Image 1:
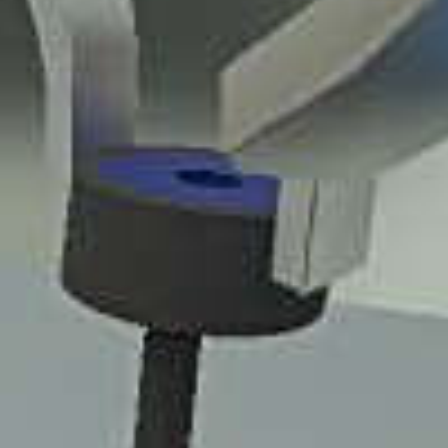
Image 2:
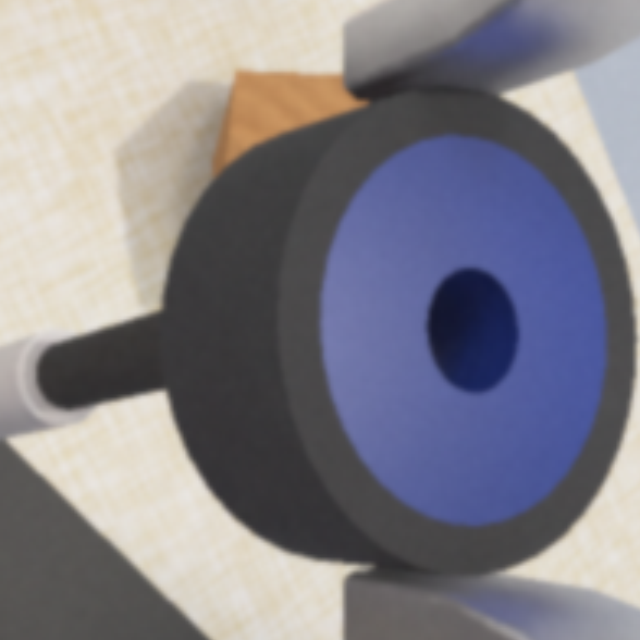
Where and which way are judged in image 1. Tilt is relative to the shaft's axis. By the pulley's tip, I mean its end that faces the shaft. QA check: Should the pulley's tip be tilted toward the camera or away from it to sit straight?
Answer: The tip should be tilted 3° toward the camera.
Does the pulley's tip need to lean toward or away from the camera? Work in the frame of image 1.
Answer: It needs to lean toward the camera.
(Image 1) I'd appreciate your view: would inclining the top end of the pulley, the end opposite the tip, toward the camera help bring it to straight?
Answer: No
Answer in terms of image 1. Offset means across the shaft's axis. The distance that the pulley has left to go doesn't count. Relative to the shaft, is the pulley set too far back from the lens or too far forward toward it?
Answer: Too far forward toward the lens, 4 mm.
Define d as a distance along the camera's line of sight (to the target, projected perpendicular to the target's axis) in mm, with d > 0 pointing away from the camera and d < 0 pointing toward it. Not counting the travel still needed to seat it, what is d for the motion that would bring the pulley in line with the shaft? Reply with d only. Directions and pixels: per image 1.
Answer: 4
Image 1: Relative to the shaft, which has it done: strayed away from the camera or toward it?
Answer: toward
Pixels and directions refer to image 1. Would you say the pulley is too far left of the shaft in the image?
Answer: No
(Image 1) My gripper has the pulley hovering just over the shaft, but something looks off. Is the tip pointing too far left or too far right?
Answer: Too far left.
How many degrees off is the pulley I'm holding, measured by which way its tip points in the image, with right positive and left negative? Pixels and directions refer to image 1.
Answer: -3°
